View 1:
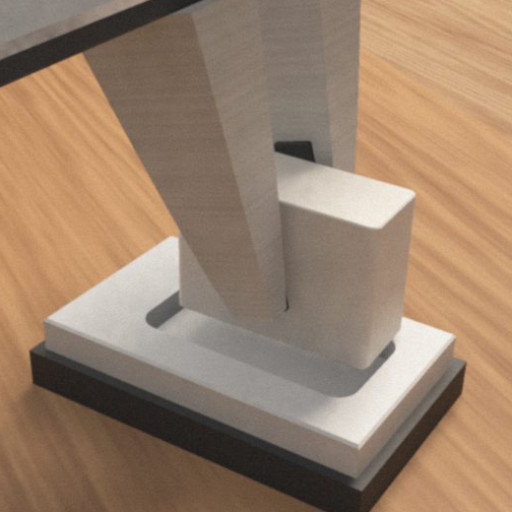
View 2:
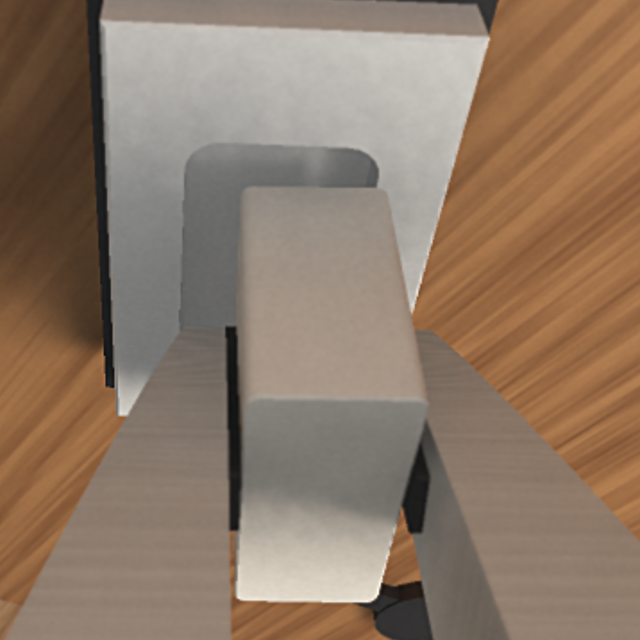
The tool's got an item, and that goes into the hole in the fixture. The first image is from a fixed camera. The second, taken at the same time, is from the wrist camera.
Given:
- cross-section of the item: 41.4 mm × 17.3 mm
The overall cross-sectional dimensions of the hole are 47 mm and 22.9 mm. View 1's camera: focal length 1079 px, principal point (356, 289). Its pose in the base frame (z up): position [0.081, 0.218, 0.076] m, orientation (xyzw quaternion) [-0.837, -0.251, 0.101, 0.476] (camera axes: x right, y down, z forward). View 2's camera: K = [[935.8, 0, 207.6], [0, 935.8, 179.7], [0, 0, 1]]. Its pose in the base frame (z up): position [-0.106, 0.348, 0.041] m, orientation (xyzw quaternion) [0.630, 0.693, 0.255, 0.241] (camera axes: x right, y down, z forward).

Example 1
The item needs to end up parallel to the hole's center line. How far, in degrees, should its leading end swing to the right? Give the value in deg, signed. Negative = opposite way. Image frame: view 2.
0.0
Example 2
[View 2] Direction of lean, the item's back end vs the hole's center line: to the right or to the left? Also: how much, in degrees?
0.0 deg
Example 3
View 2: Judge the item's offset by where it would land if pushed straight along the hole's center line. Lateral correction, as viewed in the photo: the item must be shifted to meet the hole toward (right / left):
Left
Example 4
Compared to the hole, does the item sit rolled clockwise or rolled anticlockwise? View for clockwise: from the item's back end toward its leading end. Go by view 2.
Anticlockwise
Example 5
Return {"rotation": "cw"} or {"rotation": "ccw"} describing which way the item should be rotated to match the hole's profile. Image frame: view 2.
{"rotation": "cw"}
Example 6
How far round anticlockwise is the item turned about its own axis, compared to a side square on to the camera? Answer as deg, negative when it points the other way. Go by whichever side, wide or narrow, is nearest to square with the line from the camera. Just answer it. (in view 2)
-7.3
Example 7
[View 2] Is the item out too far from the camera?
Yes
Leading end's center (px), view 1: (289, 316)
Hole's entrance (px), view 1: (269, 331)
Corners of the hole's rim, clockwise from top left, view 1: (136, 320), (204, 271), (403, 342), (347, 403)
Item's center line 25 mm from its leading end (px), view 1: (294, 203)
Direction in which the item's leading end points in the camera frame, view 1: [-0.07, 0.85, 0.53]
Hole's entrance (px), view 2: (268, 284)
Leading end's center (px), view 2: (302, 304)
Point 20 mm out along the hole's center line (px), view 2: (274, 413)
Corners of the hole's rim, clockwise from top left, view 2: (185, 141), (384, 149), (332, 395), (177, 389)
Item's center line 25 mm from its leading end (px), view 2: (316, 474)
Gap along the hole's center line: 1.7 mm
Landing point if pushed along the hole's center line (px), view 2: (301, 294)
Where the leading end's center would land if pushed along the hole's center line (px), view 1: (289, 323)
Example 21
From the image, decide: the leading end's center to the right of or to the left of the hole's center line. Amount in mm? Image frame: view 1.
Right, 3.8 mm
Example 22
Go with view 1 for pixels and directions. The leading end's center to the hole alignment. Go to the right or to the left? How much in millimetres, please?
Left, 3.8 mm
